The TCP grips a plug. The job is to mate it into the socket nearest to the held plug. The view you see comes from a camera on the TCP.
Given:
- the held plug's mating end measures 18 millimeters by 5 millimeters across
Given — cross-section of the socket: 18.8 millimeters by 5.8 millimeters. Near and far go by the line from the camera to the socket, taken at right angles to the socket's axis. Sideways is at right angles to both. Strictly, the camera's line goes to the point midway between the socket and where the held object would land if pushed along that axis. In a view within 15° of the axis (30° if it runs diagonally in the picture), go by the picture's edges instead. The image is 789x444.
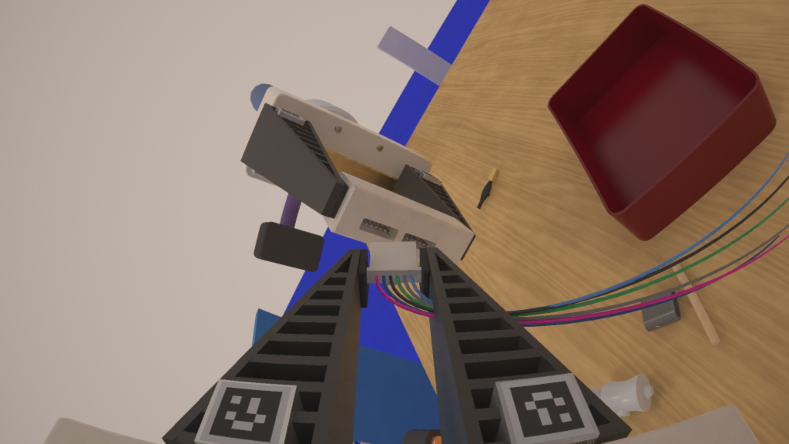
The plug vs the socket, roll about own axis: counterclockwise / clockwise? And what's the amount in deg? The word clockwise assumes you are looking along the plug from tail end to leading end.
counterclockwise, 29.7 degrees

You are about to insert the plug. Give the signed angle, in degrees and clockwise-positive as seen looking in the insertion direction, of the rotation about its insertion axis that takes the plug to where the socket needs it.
+29.7°

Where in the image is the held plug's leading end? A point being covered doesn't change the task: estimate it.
(393, 246)

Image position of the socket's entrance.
(379, 229)

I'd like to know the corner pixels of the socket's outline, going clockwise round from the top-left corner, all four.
(364, 217), (399, 230), (393, 241), (358, 229)

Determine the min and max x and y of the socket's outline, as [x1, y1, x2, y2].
[358, 217, 399, 241]

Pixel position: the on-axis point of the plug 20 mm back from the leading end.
(393, 273)

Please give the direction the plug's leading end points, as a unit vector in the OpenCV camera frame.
[-0.01, -0.43, 0.90]

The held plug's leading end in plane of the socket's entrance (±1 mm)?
no

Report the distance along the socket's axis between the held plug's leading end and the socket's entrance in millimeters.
17.4 mm

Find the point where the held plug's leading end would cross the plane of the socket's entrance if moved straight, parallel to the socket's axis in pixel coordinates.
(379, 229)
